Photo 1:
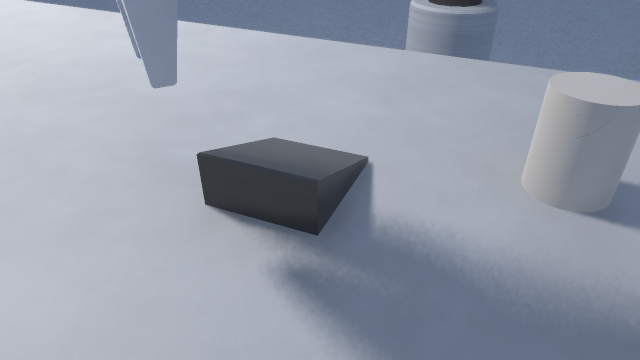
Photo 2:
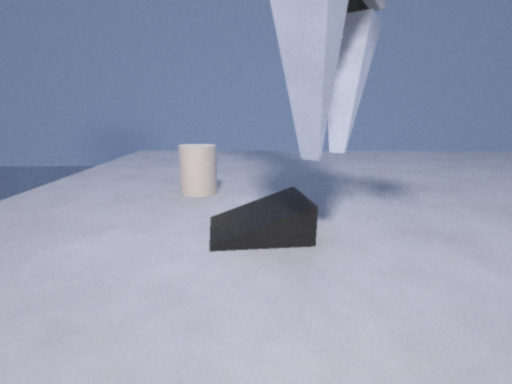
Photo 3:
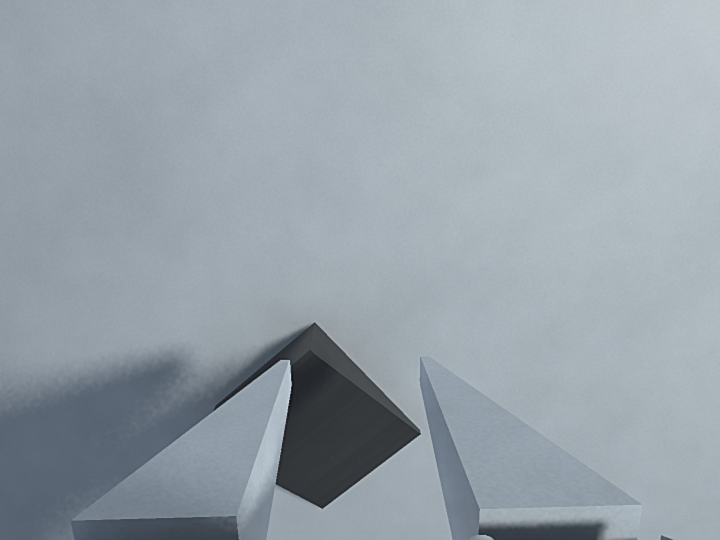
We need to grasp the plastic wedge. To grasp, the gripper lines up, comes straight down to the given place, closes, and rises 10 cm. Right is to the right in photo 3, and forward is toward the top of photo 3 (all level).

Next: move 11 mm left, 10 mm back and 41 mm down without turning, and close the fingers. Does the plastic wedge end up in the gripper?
No.

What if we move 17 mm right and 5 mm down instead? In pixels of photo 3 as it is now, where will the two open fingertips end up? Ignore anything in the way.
(352, 364) and (477, 361)

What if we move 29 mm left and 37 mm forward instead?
(174, 242) and (313, 239)
